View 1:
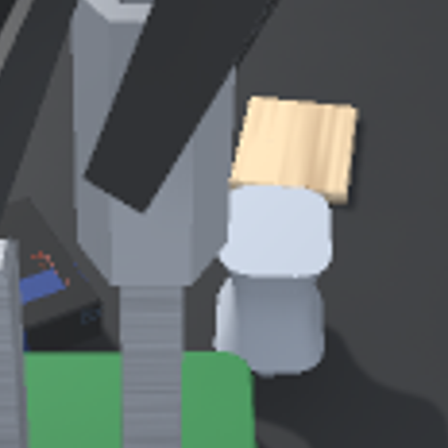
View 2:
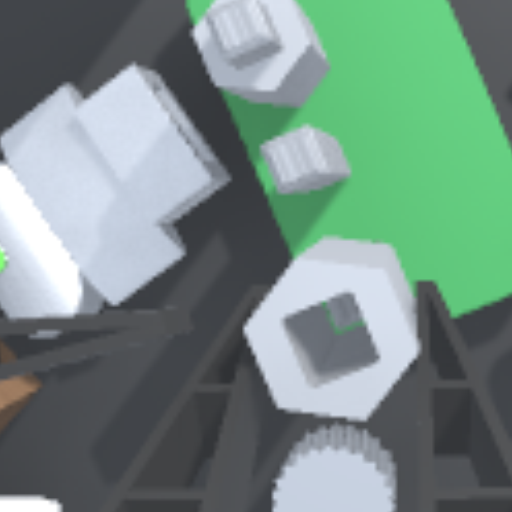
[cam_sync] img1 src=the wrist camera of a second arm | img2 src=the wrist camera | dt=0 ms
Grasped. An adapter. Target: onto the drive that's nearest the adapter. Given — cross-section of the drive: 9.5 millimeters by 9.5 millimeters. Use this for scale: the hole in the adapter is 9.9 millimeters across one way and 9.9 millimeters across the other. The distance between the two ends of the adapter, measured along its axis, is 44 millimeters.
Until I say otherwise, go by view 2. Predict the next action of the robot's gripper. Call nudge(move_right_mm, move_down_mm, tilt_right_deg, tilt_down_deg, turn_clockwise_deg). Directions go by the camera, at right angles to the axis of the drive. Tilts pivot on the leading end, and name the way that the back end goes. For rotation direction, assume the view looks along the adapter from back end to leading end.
nudge(-0.1, 0.0, -1, 0, 0)

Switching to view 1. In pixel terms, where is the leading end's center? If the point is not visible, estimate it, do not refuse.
[152, 243]

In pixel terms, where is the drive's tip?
[152, 253]

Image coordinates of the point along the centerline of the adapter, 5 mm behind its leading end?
[153, 217]

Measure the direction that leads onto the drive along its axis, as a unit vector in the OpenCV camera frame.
[-0.05, 0.89, 0.46]

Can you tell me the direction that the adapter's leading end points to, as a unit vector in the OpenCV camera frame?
[-0.05, 0.89, 0.46]

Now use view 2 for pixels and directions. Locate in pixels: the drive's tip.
[351, 296]

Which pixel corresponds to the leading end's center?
[351, 297]

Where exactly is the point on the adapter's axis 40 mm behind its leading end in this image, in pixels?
[333, 334]

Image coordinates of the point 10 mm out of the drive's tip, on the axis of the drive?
[347, 303]

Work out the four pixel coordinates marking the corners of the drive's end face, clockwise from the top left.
[321, 284], [363, 266], [381, 308], [339, 326]

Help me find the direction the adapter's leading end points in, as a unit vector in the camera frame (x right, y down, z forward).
[0.09, -0.15, 0.99]

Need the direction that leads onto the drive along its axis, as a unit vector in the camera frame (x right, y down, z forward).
[0.10, -0.14, 0.98]

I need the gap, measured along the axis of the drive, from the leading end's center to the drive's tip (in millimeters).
1.8 mm

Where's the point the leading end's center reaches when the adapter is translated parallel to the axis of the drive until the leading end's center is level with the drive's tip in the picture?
[352, 296]

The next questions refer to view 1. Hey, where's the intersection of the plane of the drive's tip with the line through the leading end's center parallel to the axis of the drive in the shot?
[152, 252]
